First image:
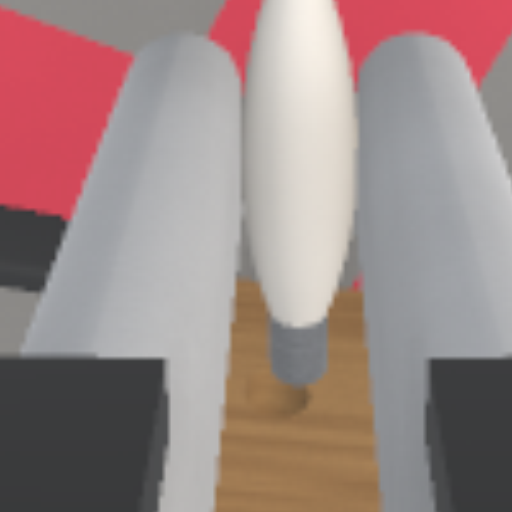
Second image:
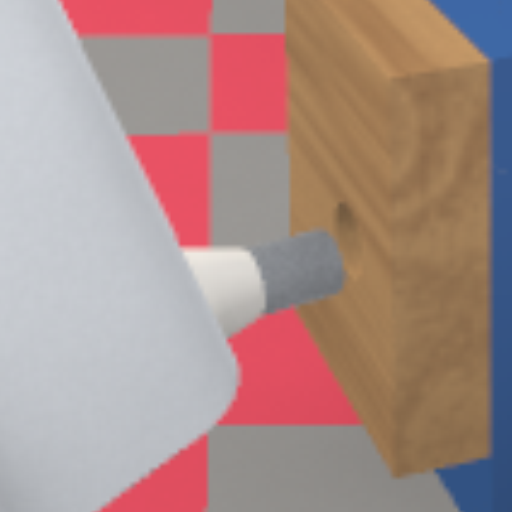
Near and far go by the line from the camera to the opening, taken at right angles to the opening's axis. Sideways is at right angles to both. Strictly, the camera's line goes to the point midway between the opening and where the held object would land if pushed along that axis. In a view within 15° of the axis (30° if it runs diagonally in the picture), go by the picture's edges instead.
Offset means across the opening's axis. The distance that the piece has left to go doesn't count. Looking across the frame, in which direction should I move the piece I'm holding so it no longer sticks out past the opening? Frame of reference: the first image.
To the left.
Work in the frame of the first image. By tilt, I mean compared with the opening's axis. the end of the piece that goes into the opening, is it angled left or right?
right
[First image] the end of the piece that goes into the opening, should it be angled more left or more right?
left
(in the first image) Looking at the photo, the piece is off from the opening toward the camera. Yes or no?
No
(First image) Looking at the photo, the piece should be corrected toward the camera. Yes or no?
Yes
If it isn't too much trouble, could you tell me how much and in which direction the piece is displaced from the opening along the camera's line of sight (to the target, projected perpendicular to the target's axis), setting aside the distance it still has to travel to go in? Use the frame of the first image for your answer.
3.4 mm away from the camera
